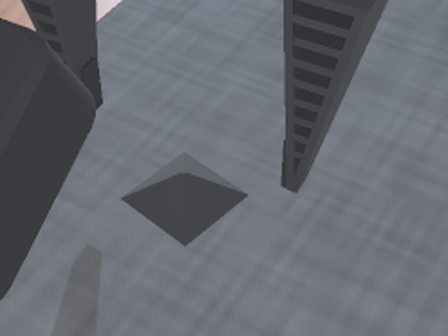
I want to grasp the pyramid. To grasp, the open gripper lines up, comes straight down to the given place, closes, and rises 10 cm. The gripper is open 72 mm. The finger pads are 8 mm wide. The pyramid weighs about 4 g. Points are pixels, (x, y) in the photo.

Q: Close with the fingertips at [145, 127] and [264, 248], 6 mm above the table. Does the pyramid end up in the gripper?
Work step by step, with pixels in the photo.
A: Way in: clear.
The fingers overlap it by 6 mm from their tips.
They meet a corner or a slope.
That's too steep for friction to hold.
Answer: No
